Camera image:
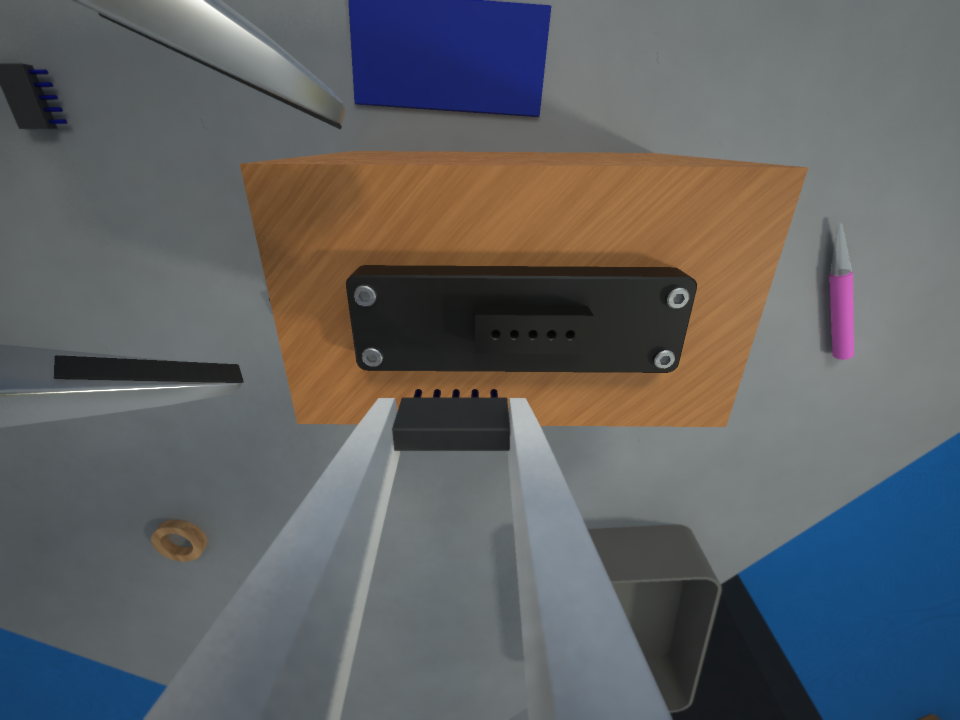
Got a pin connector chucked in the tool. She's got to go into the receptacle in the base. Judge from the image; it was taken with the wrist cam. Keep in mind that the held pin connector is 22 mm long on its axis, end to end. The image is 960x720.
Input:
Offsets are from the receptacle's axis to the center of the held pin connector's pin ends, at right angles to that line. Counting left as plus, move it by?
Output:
-21.6 mm
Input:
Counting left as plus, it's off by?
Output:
21.6 mm
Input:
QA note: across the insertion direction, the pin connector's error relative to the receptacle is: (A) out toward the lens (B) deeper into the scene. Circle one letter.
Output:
B
